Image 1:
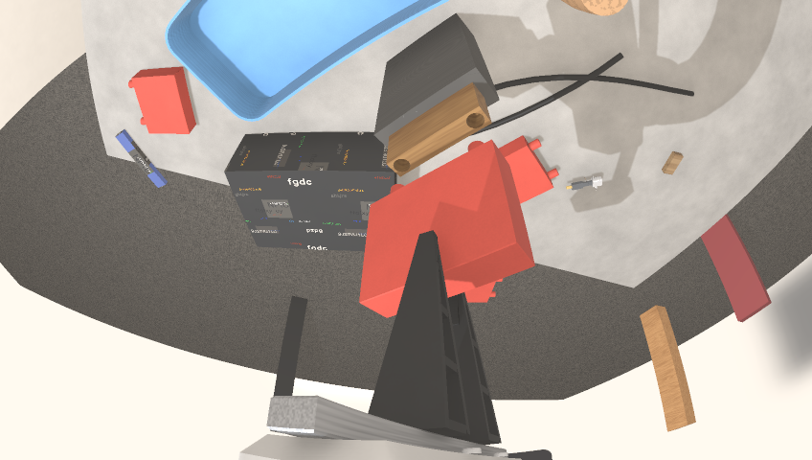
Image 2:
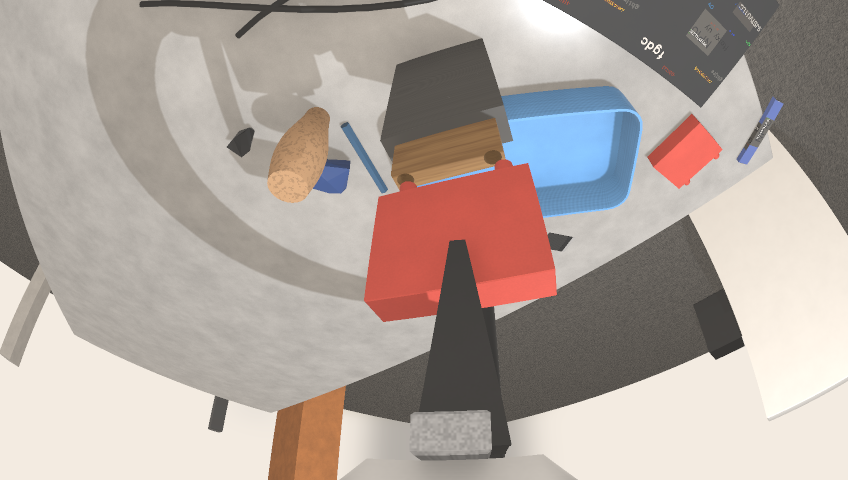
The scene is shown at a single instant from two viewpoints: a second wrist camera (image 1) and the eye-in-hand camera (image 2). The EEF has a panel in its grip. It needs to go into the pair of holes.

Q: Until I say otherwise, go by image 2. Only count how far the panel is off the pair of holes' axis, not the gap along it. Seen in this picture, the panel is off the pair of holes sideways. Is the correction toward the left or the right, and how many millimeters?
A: Toward the left, 3.2 mm

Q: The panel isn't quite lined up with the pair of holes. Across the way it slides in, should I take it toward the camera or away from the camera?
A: away

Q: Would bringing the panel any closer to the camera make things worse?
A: Yes

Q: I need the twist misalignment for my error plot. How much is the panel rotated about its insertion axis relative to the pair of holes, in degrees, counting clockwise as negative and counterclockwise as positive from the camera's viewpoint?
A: -2.0°

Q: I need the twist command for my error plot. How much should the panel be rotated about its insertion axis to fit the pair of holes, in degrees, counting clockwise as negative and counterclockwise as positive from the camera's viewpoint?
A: 2.0°

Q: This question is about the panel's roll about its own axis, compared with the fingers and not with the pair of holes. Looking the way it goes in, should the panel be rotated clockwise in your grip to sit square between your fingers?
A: Yes

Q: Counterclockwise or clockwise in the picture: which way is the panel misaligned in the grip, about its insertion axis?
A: counterclockwise

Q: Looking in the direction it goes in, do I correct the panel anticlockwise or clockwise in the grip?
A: clockwise
